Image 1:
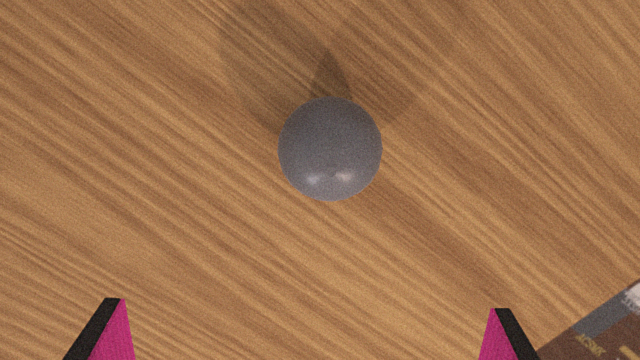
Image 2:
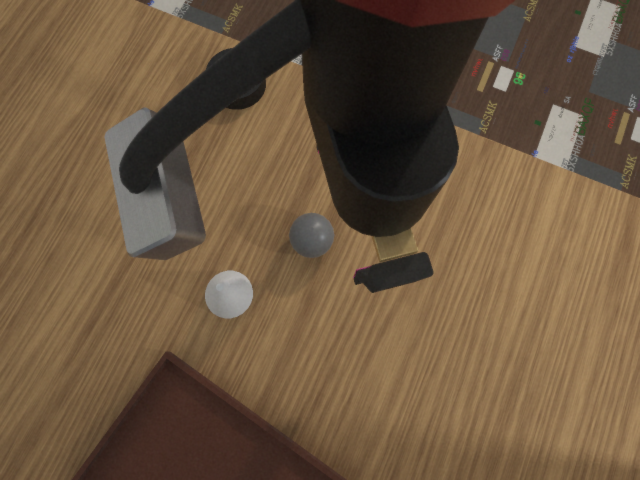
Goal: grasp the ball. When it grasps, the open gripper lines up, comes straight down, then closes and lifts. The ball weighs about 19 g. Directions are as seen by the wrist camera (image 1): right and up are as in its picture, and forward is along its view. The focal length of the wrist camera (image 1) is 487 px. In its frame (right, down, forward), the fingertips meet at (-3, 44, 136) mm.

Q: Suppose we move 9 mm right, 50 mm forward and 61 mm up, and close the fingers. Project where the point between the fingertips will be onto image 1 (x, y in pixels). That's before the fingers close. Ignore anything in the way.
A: (333, 133)

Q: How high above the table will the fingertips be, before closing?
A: 13 mm

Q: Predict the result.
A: It's held firmly, and lifts cleanly.

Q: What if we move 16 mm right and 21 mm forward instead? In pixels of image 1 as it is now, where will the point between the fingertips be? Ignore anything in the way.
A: (357, 315)

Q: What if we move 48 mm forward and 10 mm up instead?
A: (310, 268)
